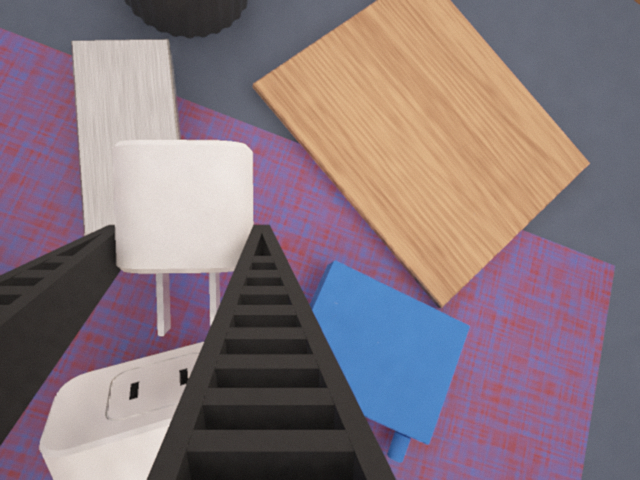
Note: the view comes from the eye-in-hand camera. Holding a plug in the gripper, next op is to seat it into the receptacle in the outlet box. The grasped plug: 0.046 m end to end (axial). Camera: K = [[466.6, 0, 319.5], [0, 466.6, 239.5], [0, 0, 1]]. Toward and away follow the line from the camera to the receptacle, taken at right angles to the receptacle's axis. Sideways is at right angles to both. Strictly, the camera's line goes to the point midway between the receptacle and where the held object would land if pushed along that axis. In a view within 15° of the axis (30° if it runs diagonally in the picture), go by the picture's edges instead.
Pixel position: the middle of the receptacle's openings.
[159, 383]
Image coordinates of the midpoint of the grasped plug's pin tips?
[190, 332]
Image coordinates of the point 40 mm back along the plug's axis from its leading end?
[186, 172]
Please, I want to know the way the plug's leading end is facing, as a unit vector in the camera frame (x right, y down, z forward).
[0.00, 1.00, 0.08]
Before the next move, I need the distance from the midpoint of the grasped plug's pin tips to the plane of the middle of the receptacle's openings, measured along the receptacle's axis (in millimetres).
14.3 mm
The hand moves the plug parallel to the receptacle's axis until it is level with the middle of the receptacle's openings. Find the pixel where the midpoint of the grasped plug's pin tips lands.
[202, 378]
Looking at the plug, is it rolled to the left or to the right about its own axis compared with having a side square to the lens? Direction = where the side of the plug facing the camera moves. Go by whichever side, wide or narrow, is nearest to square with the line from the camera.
left
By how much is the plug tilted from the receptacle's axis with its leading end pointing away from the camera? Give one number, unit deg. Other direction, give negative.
-14
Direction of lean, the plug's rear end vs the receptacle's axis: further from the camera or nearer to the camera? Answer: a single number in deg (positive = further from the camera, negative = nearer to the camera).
14
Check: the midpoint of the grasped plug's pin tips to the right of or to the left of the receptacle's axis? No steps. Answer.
right
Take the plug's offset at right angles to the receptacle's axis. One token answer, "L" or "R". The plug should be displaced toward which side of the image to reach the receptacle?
L
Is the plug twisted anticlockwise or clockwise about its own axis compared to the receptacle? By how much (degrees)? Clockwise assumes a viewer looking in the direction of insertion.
clockwise, 13°
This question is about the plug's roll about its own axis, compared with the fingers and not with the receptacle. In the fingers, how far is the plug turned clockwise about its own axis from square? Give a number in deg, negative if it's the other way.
-4
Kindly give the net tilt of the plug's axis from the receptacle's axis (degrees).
19°
